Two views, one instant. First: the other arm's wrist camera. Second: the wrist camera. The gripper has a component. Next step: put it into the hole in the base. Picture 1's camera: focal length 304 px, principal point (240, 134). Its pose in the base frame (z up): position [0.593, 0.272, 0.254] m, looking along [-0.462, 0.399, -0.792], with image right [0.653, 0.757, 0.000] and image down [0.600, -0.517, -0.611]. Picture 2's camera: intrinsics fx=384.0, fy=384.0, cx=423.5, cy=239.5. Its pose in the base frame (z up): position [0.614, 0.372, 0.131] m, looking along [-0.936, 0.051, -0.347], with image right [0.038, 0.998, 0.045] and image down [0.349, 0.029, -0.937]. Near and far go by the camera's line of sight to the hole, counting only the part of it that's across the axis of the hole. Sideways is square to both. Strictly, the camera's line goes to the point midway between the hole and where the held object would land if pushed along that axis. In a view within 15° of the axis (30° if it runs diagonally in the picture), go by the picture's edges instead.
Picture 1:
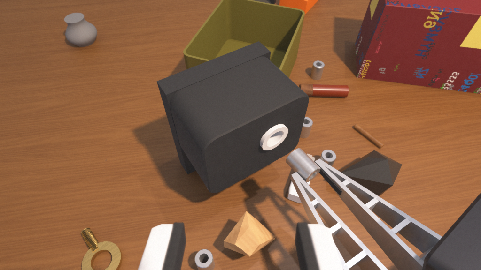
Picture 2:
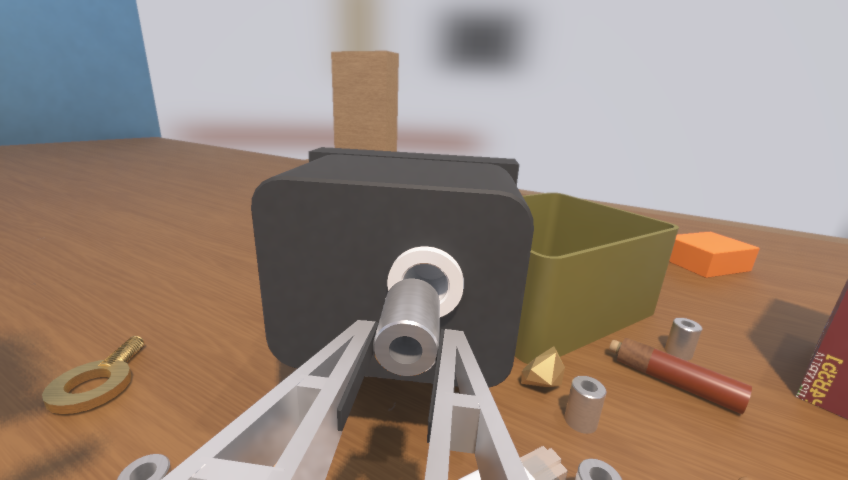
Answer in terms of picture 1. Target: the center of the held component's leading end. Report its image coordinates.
(293, 155)
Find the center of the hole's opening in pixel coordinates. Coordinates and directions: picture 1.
(275, 138)
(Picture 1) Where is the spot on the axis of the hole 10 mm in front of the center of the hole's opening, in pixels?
(283, 148)
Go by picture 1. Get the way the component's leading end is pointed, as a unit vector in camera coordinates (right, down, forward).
[-0.58, -0.65, 0.49]
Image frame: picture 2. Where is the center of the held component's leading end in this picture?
(412, 303)
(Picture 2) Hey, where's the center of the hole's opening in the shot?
(425, 285)
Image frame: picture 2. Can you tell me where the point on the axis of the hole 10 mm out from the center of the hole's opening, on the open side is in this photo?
(421, 301)
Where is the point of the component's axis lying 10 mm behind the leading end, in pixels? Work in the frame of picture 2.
(409, 325)
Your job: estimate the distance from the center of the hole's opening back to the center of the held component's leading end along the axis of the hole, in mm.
21.1
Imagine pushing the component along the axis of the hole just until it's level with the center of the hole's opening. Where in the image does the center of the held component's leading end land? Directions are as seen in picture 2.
(422, 268)
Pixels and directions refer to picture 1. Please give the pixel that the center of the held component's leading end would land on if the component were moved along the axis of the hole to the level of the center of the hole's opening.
(274, 134)
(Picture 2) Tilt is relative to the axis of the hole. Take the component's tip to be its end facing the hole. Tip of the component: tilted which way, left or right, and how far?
3° to the left
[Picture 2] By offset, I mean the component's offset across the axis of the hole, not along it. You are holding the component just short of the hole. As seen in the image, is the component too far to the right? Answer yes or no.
No
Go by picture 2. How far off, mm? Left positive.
2.1 mm
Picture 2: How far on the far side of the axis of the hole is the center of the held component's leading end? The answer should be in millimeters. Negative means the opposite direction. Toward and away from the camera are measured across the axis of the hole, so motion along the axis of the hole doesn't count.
-5.5
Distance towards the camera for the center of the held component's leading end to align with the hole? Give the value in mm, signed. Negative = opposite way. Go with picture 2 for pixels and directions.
-5.5
